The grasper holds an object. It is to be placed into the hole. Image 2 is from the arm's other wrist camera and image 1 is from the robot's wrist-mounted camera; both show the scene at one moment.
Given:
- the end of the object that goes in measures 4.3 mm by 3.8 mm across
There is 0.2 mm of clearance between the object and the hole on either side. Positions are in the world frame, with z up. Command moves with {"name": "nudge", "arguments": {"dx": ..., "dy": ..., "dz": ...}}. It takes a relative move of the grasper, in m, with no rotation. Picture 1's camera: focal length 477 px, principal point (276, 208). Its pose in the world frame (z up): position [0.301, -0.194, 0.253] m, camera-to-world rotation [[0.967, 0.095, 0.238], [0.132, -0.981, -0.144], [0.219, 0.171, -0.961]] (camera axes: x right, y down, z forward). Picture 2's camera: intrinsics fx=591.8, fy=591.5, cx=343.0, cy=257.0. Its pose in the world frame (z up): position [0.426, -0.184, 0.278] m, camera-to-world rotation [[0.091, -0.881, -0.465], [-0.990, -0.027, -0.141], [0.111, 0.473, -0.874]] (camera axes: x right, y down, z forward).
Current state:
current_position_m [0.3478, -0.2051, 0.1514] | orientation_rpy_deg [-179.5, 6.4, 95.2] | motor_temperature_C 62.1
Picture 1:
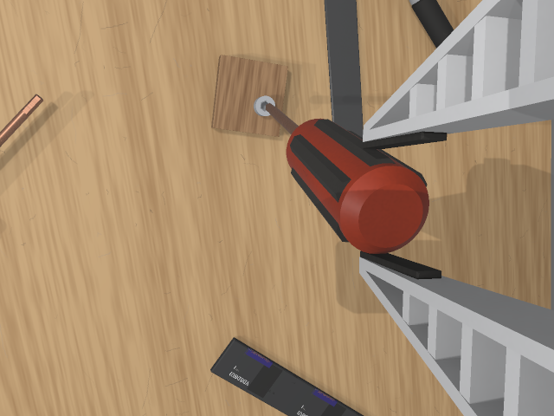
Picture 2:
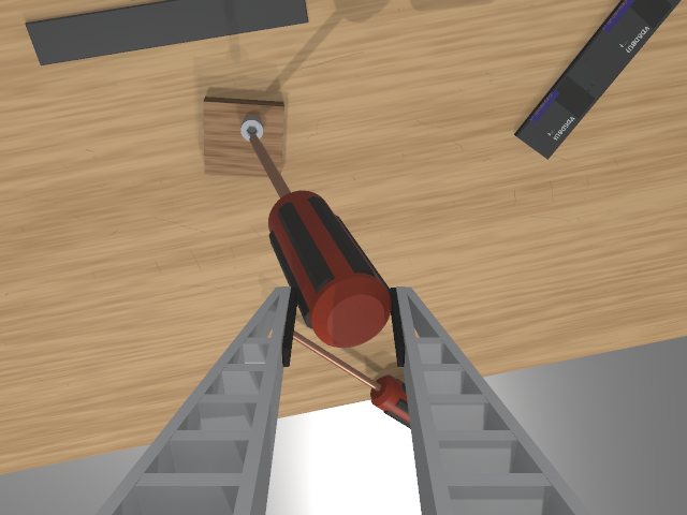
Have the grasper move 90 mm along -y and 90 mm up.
{"name": "nudge", "arguments": {"dx": 0.0000, "dy": -0.0900, "dz": 0.0900}}

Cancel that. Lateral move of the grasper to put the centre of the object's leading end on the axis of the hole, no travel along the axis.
{"name": "nudge", "arguments": {"dx": 0.0002, "dy": 0.0010, "dz": 0.0000}}
